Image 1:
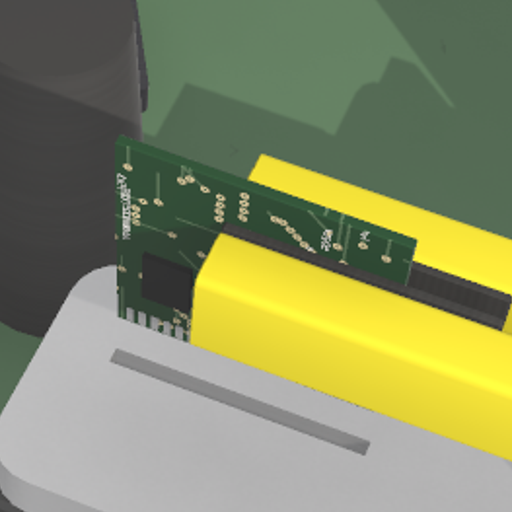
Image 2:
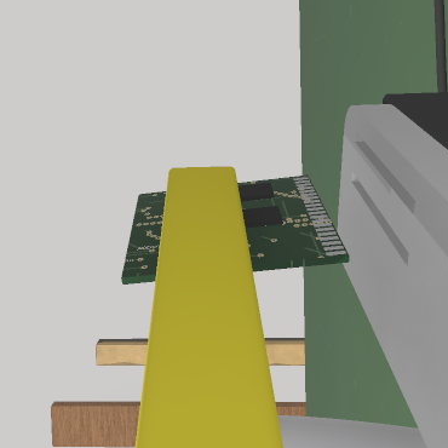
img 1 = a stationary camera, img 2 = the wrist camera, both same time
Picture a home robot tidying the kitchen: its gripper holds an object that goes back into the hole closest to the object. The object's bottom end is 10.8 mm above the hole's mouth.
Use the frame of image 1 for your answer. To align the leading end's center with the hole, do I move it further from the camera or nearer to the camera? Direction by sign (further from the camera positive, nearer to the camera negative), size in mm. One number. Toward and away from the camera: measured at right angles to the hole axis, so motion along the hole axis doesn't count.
-0.2

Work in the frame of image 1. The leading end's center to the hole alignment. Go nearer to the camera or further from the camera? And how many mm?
0.2 mm nearer

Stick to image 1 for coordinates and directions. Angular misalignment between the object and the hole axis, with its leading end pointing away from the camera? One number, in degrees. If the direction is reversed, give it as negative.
5

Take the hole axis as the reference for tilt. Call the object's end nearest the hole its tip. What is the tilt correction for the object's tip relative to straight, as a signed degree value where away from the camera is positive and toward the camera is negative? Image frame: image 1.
-5°
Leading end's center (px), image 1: (246,360)
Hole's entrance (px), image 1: (238,401)
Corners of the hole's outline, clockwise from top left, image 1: (116,348), (371,441), (364,455), (109,361)
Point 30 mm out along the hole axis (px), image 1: (255,281)
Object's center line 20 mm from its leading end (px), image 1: (254,288)
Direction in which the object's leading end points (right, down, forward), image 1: [-0.02, 0.45, 0.90]
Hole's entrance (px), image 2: (375,211)
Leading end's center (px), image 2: (325,212)
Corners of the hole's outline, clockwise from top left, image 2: (352,171), (408,253), (407,266), (351,181)
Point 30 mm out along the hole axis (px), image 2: (237,214)
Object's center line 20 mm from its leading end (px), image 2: (234,222)
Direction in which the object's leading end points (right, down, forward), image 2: [0.99, -0.12, -0.10]
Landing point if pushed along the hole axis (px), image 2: (376,211)
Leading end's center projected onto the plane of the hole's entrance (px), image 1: (240,400)

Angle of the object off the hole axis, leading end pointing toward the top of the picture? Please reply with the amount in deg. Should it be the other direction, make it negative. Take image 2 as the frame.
5

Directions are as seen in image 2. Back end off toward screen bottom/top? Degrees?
Toward screen bottom, 5°
